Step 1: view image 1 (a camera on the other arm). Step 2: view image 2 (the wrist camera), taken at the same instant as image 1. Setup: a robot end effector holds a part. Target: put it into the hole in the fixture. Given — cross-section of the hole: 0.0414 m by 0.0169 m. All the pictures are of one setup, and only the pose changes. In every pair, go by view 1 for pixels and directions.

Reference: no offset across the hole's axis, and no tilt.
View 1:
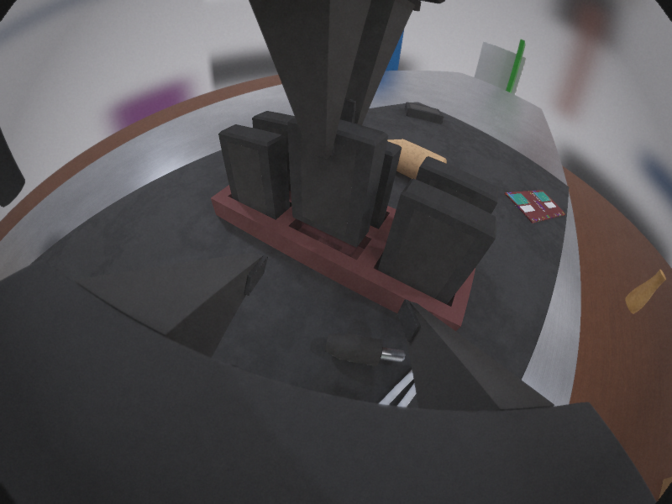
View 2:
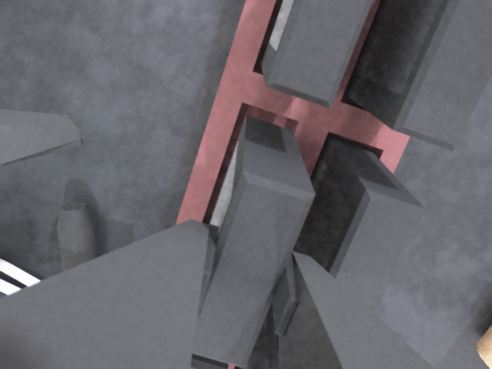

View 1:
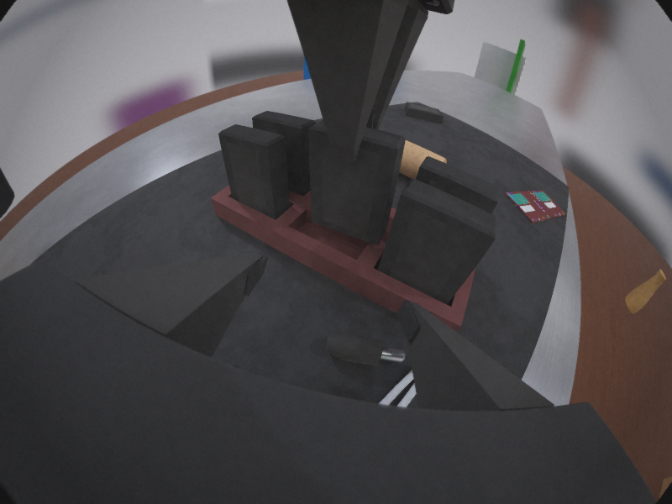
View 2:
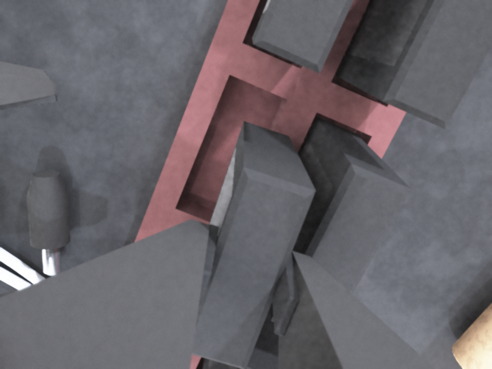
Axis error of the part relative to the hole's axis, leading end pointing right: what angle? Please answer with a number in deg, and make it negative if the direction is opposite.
2

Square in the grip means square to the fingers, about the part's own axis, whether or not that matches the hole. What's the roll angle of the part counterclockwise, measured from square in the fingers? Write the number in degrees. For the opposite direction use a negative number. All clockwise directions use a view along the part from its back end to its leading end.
0

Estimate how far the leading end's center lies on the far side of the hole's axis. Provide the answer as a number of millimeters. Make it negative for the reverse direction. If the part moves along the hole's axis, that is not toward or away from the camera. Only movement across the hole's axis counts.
3.7

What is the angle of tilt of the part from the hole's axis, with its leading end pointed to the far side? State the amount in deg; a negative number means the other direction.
-1
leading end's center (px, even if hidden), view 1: (348, 227)
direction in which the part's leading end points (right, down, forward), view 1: [-0.03, 0.66, 0.75]
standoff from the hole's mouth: 1.3 mm
